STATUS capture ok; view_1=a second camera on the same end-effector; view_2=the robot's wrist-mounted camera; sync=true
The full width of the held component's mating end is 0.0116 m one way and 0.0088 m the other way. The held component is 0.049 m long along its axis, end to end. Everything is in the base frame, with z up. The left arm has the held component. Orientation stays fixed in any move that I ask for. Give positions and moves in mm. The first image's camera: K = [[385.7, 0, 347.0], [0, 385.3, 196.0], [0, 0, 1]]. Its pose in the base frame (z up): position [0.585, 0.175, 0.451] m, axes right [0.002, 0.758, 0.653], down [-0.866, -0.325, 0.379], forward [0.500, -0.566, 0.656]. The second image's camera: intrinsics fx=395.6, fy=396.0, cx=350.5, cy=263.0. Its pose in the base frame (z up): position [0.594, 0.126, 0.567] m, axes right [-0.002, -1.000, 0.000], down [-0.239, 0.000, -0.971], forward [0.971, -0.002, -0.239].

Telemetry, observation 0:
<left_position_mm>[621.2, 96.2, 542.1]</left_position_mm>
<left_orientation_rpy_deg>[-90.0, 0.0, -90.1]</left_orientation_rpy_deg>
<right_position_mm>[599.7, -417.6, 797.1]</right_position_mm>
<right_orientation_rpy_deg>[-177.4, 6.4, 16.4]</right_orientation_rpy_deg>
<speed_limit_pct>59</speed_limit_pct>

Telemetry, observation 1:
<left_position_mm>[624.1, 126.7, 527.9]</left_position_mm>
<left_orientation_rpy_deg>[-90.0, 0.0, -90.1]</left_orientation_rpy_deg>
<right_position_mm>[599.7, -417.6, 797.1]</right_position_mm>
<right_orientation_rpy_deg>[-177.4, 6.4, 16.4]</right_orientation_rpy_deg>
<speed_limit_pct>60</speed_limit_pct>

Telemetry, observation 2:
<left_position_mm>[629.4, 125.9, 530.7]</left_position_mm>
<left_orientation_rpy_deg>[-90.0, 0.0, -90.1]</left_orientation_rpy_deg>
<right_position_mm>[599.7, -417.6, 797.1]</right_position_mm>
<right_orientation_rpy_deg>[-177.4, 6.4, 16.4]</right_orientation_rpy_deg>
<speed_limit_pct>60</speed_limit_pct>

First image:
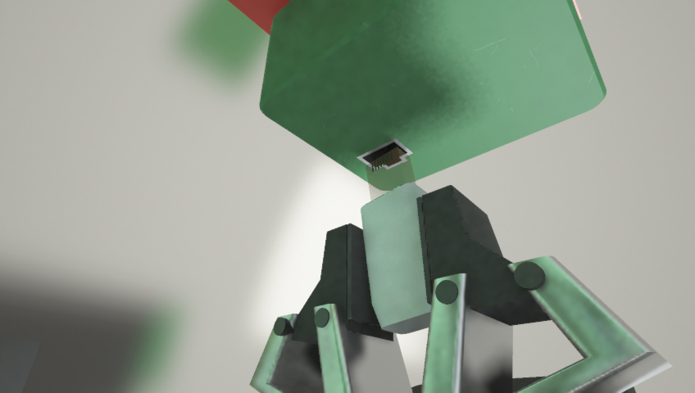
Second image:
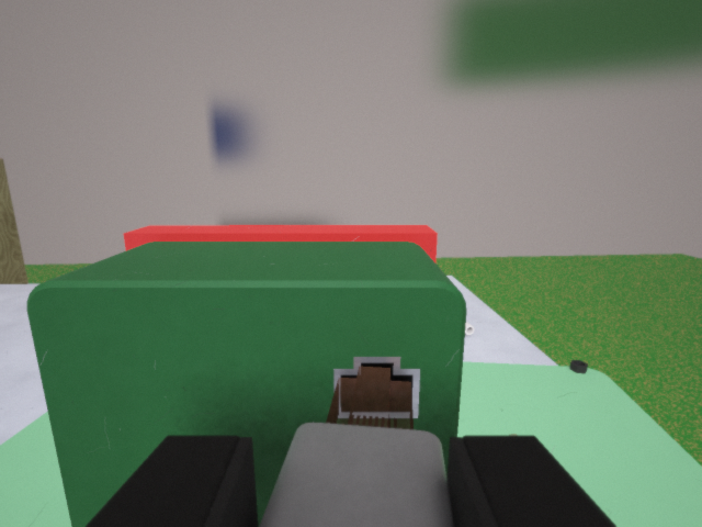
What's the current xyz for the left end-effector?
[629.4, 125.9, 530.7]
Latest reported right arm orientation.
[-177.4, 6.4, 16.4]
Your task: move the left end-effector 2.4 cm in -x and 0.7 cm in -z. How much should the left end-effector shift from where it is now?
[-24.0, 0.0, -7.0]
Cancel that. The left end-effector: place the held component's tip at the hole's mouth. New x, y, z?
[631.3, 125.4, 530.1]
